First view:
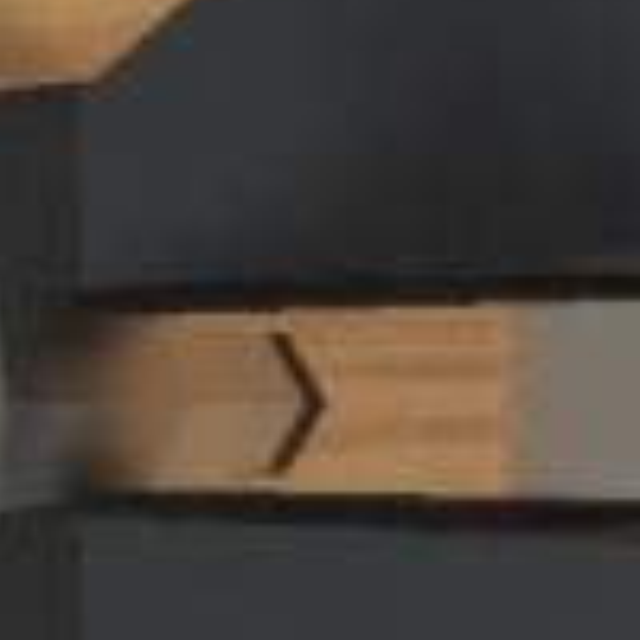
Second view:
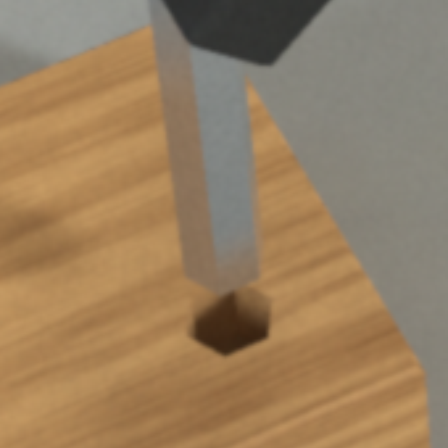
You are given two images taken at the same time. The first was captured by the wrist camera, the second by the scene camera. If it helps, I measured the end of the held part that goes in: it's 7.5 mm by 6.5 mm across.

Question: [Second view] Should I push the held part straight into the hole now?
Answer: Yes. It's lined up and straight, so push it straight in.
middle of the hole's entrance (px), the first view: [244, 403]
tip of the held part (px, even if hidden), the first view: [228, 401]
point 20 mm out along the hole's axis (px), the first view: [191, 403]
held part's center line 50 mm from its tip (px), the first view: [55, 402]
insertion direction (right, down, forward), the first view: [0.13, -0.03, 0.99]
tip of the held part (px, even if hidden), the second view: [224, 263]
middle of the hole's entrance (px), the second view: [229, 316]
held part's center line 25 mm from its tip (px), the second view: [203, 86]
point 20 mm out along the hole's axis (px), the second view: [212, 180]
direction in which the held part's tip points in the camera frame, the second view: [0.07, 0.68, 0.73]
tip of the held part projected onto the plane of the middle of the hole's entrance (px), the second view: [230, 315]
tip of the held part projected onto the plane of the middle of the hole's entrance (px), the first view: [248, 402]
